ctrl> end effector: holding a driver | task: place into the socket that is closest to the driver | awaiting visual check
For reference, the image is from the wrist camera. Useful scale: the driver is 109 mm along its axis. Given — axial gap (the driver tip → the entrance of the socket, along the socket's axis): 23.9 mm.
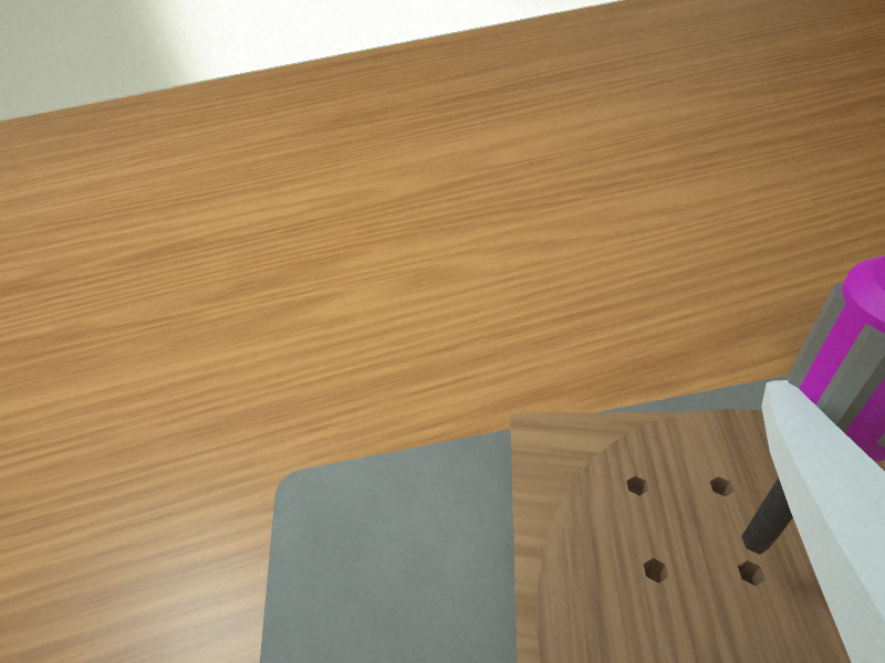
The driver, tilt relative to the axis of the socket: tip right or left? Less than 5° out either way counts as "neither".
neither
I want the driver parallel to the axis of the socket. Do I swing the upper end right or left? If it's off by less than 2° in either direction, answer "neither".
neither
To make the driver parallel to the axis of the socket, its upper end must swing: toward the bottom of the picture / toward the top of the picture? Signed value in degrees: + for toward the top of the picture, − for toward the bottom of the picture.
-0.9
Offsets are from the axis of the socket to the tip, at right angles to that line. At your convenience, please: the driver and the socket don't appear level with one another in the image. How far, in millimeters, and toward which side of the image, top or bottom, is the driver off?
Toward the top, 1 mm
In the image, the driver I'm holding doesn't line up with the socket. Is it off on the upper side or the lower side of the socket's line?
upper
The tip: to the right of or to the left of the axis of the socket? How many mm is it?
Left, 6 mm
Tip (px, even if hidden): [754, 542]
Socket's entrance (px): [751, 573]
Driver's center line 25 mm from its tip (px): [779, 506]
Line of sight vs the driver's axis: 31.4°
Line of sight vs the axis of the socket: 29.6°
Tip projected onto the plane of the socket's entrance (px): [732, 570]
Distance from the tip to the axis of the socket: 6 mm
